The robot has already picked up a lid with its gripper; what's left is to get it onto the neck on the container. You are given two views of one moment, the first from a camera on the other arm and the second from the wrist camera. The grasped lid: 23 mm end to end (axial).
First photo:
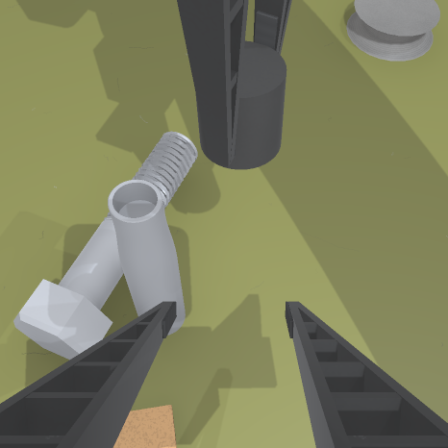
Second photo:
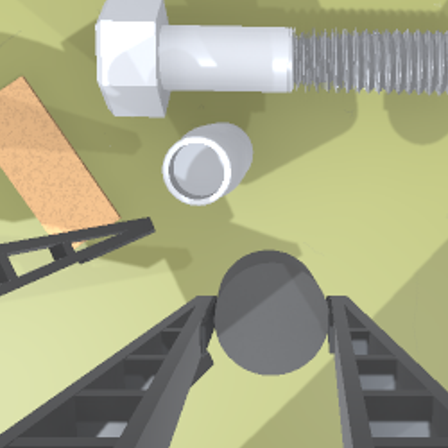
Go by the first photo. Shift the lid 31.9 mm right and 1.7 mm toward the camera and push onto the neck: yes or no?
No. That move goes the wrong way. Tilt the lid's rear end 4.5° toward the camera, pivoting on its leading end. Move the lid 31.9 mm left and 1.7 mm toward the camera. Then slide it straight on.
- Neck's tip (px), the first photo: (135, 199)
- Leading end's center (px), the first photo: (240, 141)
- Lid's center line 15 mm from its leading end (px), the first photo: (240, 95)
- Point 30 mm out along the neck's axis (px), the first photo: (117, 125)
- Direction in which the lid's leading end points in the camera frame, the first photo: [-0.01, 0.53, 0.85]
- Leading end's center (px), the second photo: (268, 299)
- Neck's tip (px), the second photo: (196, 171)
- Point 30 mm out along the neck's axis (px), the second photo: (180, 182)
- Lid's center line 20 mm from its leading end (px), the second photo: (271, 317)
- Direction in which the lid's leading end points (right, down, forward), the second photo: [-0.08, -0.15, 0.99]
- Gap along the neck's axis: 19.8 mm
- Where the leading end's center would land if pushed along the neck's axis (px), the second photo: (270, 281)
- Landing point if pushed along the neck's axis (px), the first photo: (238, 187)
